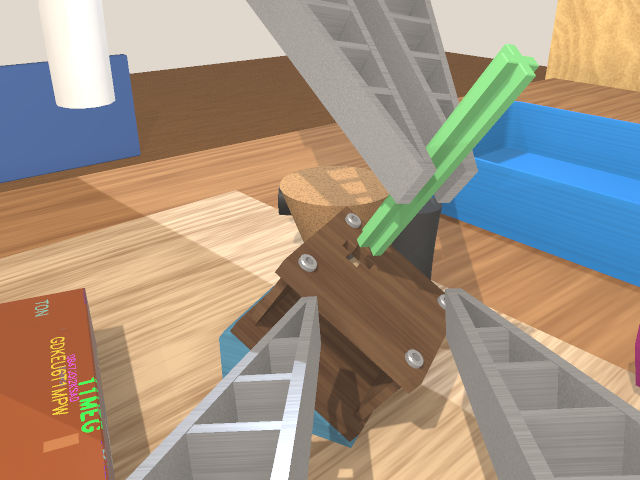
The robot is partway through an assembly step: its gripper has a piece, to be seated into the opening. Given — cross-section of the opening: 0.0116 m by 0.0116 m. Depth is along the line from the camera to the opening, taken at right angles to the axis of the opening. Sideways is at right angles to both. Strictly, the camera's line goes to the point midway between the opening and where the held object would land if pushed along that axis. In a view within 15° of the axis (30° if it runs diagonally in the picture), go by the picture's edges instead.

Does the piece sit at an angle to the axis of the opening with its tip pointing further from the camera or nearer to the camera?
Further
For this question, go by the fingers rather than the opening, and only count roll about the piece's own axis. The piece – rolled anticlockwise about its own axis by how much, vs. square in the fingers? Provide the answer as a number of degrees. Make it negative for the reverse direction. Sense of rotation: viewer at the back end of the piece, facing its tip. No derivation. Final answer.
1
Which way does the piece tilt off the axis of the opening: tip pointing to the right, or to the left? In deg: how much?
Right, 2 degrees
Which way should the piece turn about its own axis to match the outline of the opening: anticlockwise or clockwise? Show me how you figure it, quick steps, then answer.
Across its tip, its midline runs from (365, 229) to (376, 256)
Matched to the opening, that would run from (359, 232) to (383, 253)
So it's rolled about 34° clockwise
Answer: Anticlockwise
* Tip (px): (371, 242)
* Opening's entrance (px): (359, 254)
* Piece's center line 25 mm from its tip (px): (409, 195)
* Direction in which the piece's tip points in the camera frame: [-0.38, 0.55, 0.74]
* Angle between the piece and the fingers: 90 degrees
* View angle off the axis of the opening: 56 degrees
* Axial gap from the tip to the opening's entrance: 6.6 mm
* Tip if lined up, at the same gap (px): (370, 241)
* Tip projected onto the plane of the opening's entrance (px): (360, 255)
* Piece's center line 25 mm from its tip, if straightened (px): (417, 189)
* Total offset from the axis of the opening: 0.4 mm
